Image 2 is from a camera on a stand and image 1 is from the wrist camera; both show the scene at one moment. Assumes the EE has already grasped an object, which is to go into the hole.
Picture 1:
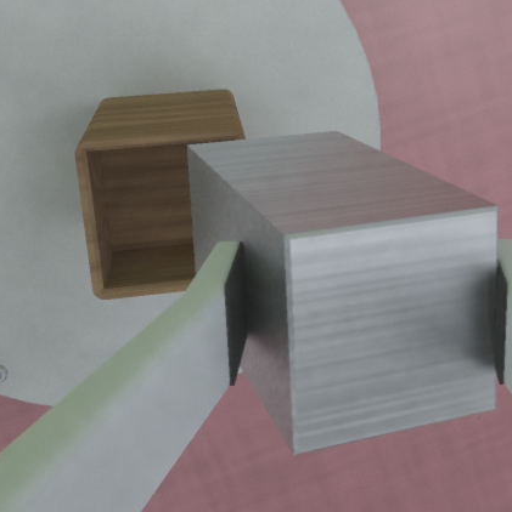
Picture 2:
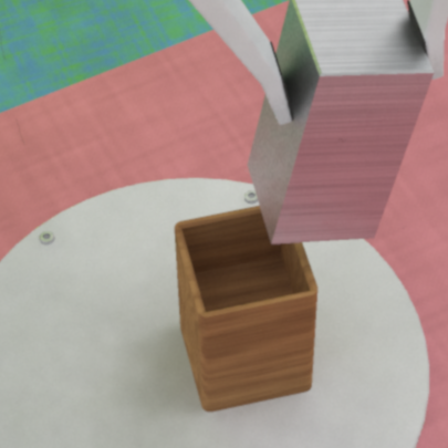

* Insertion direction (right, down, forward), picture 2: [0.04, 0.61, 0.79]
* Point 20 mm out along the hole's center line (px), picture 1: (167, 242)
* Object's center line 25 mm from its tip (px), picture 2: (325, 150)
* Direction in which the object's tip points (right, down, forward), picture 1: [-0.36, -0.19, 0.91]
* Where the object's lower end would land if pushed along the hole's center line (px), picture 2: (307, 234)
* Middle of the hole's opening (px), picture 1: (168, 215)
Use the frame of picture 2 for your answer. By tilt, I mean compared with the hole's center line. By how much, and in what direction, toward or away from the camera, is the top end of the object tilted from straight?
5° away from the camera
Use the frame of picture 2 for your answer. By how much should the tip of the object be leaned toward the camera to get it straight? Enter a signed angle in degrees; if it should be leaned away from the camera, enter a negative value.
-5°
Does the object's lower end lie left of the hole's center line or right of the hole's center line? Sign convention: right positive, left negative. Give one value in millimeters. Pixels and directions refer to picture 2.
21.1
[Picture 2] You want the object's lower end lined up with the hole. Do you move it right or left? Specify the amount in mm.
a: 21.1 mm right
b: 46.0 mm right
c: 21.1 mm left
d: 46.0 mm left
c
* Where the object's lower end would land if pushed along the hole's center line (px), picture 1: (260, 190)
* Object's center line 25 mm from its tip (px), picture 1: (299, 240)
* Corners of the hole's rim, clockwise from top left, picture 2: (181, 227), (282, 206), (310, 288), (205, 310)
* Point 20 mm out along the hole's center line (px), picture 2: (244, 221)
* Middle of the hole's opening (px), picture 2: (244, 257)
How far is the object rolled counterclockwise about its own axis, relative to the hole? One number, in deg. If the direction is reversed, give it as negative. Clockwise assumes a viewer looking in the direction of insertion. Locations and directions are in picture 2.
-2
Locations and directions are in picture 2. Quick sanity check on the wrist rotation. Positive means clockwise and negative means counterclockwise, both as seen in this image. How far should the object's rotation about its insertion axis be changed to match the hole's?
-2°
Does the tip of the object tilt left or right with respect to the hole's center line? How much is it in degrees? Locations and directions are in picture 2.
Left, 10°
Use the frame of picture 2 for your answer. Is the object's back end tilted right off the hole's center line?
Yes
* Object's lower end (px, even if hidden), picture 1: (266, 211)
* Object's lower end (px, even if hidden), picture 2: (309, 202)
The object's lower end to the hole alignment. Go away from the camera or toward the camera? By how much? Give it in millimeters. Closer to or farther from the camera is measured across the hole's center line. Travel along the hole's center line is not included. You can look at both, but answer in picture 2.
Toward, 10.5 mm
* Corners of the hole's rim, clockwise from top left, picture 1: (85, 152), (235, 139), (246, 274), (103, 290)
